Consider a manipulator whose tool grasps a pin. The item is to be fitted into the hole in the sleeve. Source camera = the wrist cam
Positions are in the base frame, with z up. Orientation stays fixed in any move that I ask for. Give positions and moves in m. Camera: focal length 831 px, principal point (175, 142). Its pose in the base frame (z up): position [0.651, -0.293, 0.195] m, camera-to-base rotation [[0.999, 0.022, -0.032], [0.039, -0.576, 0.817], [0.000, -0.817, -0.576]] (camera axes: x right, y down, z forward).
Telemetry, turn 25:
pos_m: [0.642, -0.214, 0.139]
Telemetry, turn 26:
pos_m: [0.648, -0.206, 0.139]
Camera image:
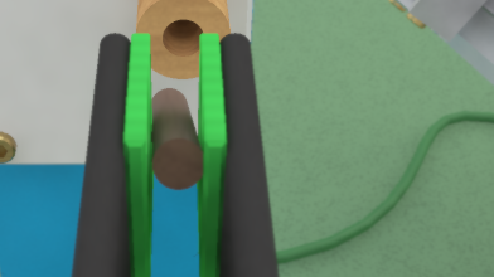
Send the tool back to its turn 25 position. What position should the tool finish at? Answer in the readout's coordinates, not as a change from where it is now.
[0.642, -0.214, 0.139]
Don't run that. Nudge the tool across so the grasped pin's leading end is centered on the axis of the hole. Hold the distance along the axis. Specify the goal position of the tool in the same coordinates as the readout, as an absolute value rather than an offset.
[0.650, -0.206, 0.142]
